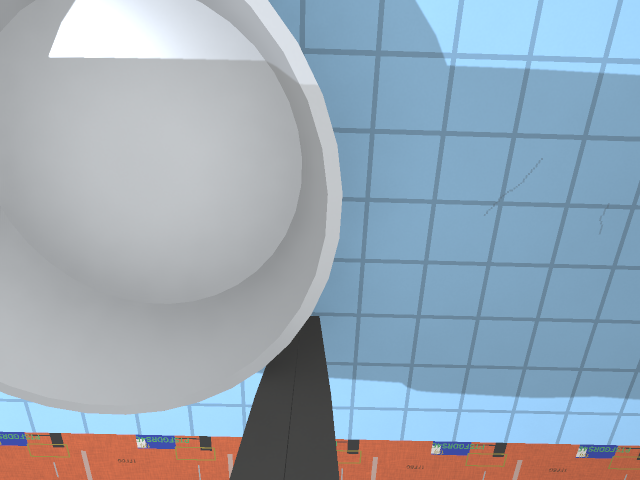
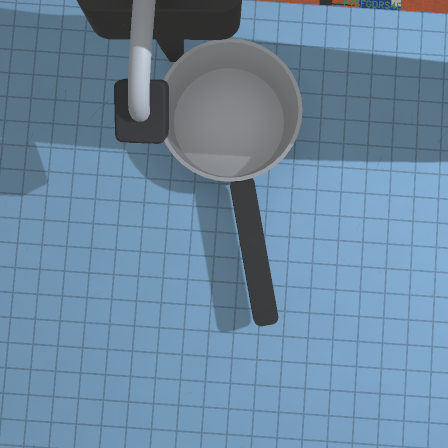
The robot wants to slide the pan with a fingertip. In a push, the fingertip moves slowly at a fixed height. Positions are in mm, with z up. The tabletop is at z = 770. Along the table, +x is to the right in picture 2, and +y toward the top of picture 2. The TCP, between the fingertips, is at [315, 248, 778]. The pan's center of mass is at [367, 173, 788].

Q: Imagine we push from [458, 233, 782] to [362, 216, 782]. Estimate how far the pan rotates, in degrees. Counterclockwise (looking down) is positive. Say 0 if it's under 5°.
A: 34
